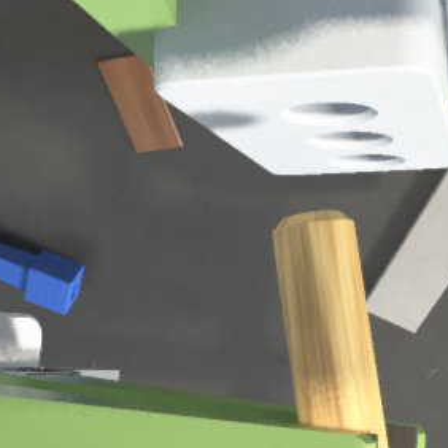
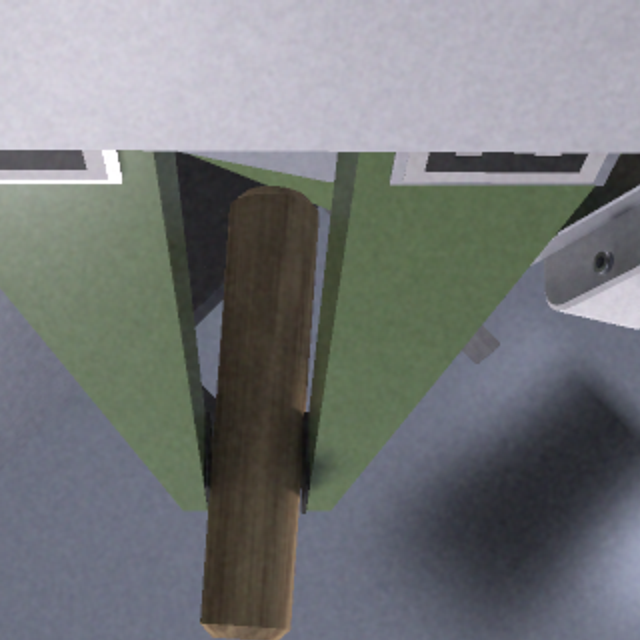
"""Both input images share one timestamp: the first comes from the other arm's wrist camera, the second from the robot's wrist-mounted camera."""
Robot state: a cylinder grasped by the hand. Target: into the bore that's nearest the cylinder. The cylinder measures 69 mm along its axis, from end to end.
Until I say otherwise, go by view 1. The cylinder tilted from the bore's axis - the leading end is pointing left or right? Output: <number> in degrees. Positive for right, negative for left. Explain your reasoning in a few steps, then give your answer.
Leading end at [311, 216]
30 mm back along its center line: [337, 394]
If it were straight, that would be at [313, 396]
The difference has a component of 24.0 px right
At about 6.06 px/mm, that's 24.0 / 6.06 = 4.0 mm
Its tail end leans asin(4.0 / 30) = 8° that way, so its leading end points left
Answer: -8
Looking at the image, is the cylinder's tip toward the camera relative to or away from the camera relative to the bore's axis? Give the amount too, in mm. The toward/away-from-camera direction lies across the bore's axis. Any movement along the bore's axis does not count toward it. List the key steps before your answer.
View 1: leading end at [311, 216], bore at [329, 114]
View 2: leading end at [275, 198], bore at [263, 102]
Let g be the gap along the axis, d the offset away from view 1's camera, and s the offset to the right in view 1
s ≈ -3.2 mm
In view 1 it looks 17.1 mm out along the axis: 0.97 g + 0.24 d = 17.1
In view 2 it looks 2.1 mm across the axis (right is positive): -0.87 d - 0.49 s = 2.1
Solving: g = 17.8 mm, d = -0.6 mm
Answer: Toward, 0.6 mm
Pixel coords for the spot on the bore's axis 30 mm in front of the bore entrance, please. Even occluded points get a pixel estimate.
[331, 288]
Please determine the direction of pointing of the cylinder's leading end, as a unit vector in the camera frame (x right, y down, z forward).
[-0.14, -0.98, 0.14]
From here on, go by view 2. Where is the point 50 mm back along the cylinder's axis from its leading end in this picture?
[252, 519]
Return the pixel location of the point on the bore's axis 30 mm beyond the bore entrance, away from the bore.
[259, 279]
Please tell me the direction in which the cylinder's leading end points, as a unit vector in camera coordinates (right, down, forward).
[0.07, -1.00, 0.03]
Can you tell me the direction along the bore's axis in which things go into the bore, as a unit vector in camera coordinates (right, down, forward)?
[0.02, -0.99, 0.16]
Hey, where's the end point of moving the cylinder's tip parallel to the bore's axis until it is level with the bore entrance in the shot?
[277, 93]
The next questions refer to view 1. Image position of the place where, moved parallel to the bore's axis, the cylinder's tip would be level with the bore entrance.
[310, 113]
